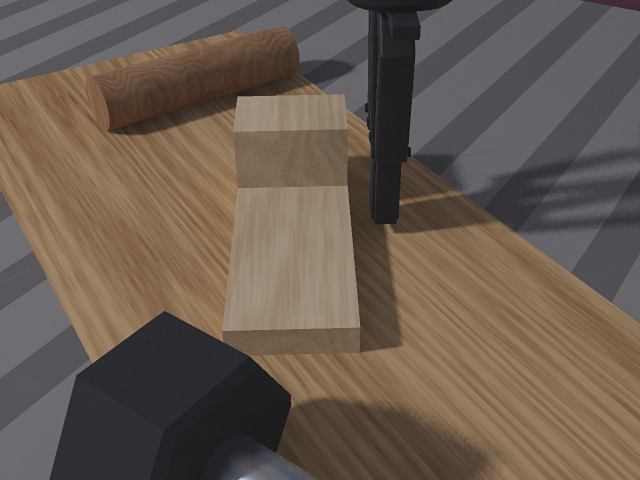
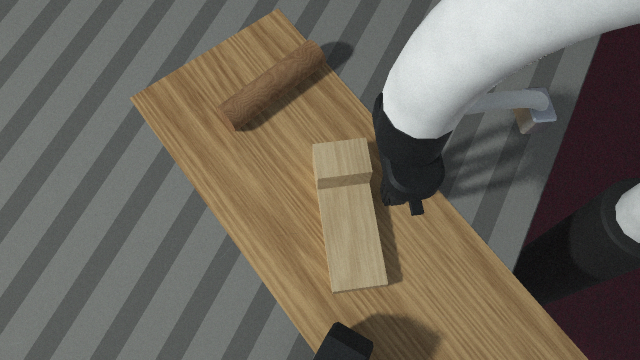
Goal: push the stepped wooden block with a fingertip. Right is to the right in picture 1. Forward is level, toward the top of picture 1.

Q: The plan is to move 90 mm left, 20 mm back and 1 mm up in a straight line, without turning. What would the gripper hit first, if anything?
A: The stepped wooden block
